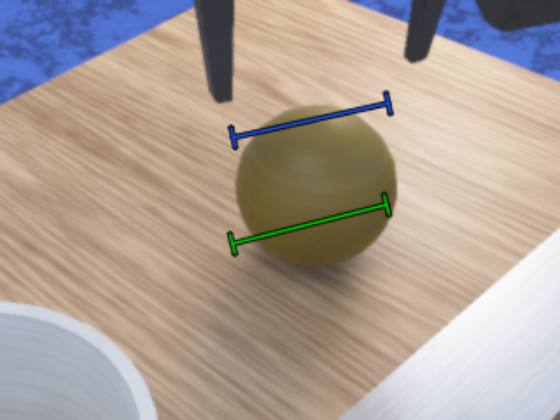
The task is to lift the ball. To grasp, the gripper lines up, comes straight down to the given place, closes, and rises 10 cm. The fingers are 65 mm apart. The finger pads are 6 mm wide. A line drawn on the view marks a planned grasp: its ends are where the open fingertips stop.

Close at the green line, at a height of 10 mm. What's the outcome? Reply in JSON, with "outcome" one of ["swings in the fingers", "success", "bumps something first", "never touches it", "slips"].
{"outcome": "success"}
